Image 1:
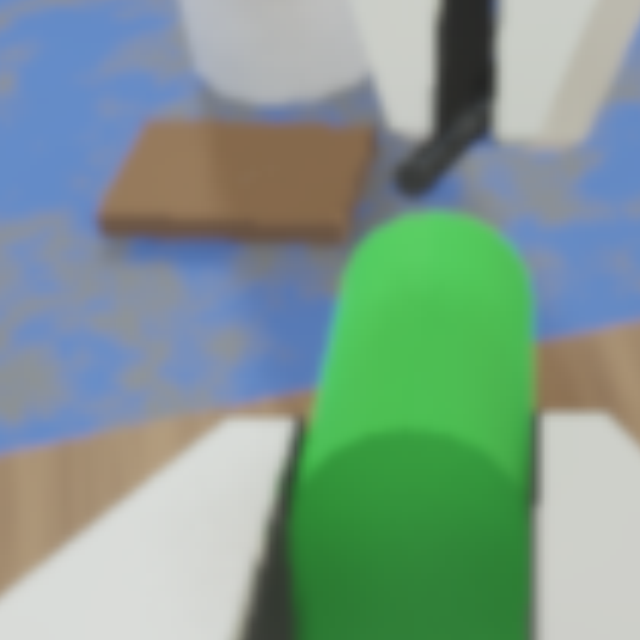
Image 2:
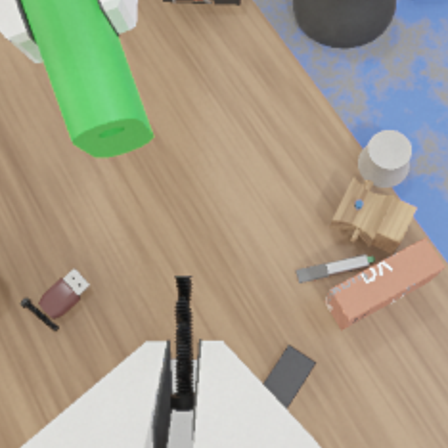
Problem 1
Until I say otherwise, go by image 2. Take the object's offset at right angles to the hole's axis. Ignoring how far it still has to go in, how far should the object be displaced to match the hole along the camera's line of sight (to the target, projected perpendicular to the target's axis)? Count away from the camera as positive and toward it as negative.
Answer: -2 mm
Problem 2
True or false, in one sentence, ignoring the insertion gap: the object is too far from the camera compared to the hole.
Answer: True, it is too far from the camera.
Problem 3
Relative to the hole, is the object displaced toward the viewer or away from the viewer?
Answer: Away from the viewer
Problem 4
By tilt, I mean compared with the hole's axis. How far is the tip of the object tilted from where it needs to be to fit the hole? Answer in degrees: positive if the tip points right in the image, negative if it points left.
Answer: +19°
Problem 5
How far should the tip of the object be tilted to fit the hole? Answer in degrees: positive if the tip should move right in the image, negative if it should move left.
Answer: -19°
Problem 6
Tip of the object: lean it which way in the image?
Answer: Left
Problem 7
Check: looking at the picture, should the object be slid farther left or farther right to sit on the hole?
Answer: Farther left
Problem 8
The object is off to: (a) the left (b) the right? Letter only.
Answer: b
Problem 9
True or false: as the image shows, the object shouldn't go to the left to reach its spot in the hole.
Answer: False
